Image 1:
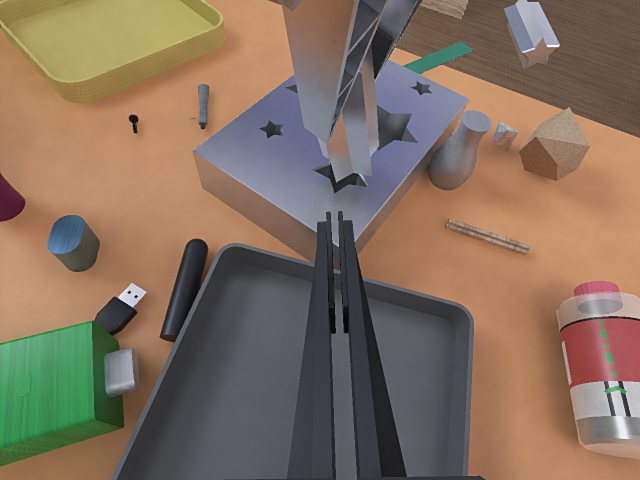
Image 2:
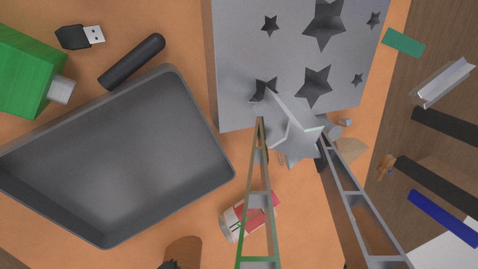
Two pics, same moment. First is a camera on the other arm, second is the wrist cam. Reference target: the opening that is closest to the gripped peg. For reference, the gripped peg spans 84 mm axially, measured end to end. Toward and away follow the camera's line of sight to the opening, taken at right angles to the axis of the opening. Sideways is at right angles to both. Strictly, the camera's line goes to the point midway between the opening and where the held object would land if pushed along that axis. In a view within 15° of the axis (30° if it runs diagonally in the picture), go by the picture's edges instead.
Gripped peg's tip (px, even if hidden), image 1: [351, 159]
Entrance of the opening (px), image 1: [343, 171]
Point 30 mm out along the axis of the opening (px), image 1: [350, 136]
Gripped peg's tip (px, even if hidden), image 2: [272, 103]
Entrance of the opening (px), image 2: [266, 93]
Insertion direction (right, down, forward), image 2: [-0.34, -0.49, 0.80]
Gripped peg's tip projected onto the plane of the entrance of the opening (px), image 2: [265, 98]
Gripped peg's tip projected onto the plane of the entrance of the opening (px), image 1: [348, 175]
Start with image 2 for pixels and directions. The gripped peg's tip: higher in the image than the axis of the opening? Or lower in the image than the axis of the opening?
Lower
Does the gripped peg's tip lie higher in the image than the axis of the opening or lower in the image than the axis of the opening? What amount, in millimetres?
4 mm lower
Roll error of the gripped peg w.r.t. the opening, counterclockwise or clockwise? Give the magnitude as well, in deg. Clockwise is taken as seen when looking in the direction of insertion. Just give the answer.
15 degrees clockwise
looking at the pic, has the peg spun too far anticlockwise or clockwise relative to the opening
clockwise
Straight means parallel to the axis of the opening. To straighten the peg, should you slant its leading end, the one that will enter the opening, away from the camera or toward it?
toward
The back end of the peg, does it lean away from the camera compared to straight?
No
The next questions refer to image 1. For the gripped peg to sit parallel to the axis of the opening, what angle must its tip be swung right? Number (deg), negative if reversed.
-13
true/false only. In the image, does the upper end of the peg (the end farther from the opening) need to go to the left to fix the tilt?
false
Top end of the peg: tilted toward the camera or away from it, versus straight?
Toward
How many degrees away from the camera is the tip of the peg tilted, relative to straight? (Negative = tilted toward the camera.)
14°
